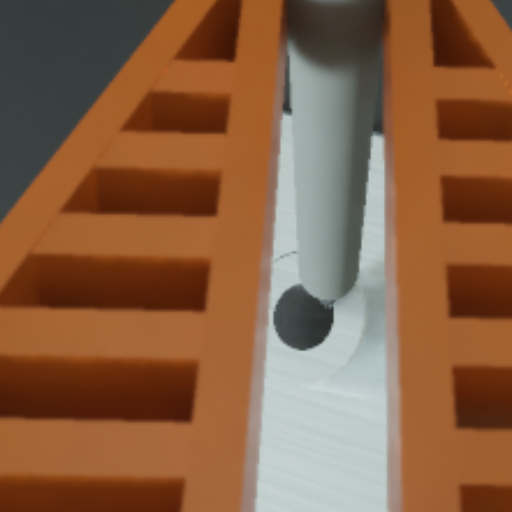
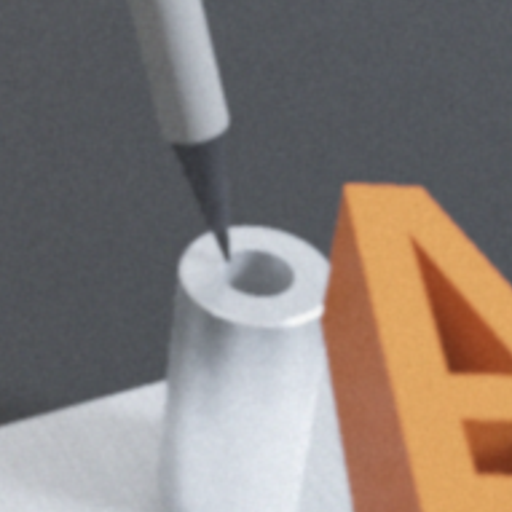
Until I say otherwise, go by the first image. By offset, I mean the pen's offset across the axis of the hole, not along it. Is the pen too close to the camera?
Yes.

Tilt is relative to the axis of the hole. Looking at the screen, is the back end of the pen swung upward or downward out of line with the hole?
upward

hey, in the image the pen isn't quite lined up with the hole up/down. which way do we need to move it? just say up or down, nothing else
down

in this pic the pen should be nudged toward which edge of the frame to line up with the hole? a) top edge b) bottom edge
b

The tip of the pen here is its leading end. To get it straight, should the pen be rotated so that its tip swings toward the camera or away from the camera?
Toward the camera
